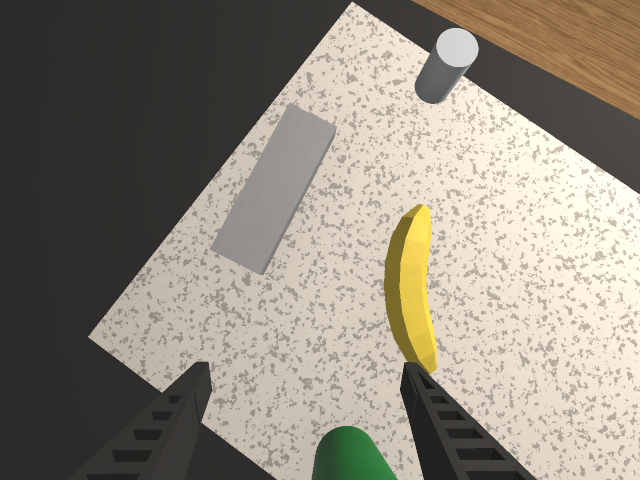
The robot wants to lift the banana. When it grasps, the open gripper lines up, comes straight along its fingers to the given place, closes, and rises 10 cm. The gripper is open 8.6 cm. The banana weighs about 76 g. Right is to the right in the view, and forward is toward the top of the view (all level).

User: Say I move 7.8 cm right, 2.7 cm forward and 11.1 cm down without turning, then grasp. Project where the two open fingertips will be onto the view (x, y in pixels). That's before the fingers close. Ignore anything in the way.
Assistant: (352, 300) and (459, 301)

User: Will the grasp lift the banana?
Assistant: Yes.

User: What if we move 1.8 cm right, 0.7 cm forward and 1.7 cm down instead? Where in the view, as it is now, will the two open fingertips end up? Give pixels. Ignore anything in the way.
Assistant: (257, 350) and (427, 351)

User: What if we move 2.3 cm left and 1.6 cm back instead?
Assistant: (156, 414) and (352, 414)

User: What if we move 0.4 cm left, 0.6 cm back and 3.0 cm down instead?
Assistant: (219, 371) and (379, 372)

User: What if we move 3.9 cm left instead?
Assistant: (120, 376) and (315, 377)

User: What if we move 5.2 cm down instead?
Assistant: (235, 351) and (378, 351)

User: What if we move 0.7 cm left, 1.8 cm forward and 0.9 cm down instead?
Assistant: (203, 331) and (382, 333)

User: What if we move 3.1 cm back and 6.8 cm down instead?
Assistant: (239, 396) and (374, 396)
